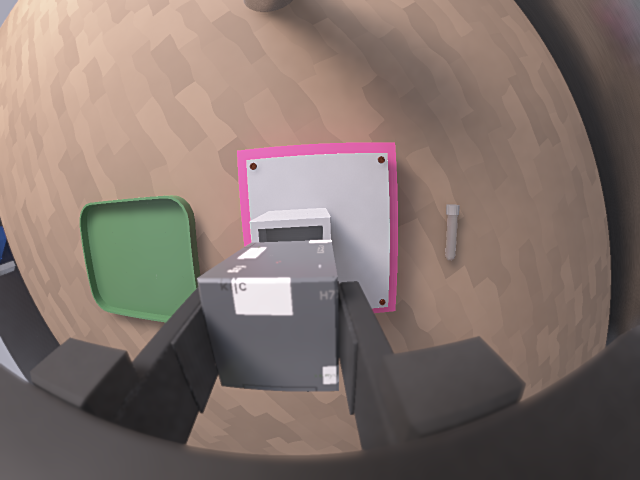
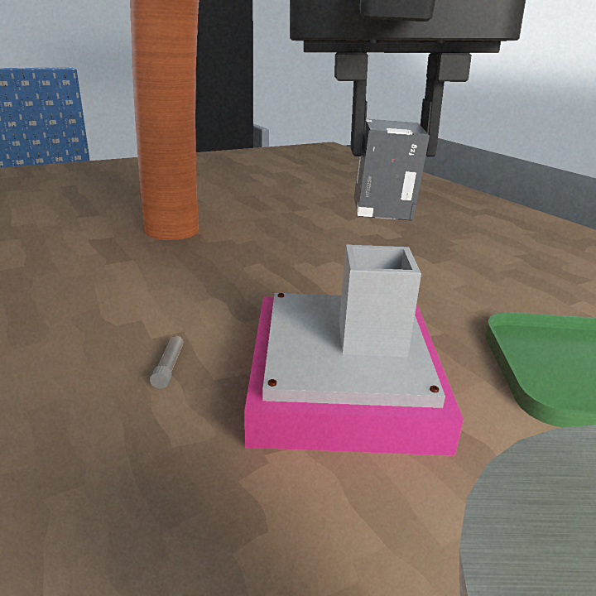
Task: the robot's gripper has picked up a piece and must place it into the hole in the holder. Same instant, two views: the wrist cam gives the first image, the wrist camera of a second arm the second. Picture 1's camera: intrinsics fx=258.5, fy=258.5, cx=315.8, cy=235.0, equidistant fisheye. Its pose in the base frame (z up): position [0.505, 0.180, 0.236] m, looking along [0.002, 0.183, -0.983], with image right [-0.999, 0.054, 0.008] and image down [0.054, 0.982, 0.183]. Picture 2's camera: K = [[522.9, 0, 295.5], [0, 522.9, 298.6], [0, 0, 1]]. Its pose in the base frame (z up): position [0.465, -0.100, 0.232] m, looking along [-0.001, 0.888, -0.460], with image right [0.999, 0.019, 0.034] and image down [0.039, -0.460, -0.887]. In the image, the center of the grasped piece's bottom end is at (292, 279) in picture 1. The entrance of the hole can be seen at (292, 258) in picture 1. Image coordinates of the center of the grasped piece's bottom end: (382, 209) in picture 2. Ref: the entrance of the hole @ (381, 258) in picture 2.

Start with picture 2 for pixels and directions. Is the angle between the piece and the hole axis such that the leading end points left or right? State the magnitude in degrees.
Left, 2°
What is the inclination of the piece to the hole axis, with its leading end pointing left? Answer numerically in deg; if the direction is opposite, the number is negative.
+2
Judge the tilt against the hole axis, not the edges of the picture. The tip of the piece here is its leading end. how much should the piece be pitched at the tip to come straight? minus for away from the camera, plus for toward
+2°
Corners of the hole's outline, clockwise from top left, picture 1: (258, 229), (322, 225), (325, 286), (264, 289)
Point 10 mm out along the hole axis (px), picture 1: (290, 264)
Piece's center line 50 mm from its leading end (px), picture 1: (270, 342)
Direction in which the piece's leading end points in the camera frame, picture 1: [0.03, -0.15, 0.99]
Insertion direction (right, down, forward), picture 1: [-0.01, -0.18, 0.98]
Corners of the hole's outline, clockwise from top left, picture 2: (352, 247), (403, 249), (412, 270), (356, 267)
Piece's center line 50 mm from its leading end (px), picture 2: (395, 127)
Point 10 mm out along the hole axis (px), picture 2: (383, 243)
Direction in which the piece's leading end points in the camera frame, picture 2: [-0.07, 0.87, 0.49]
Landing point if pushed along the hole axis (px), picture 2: (376, 257)
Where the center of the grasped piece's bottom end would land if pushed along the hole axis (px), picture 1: (297, 259)
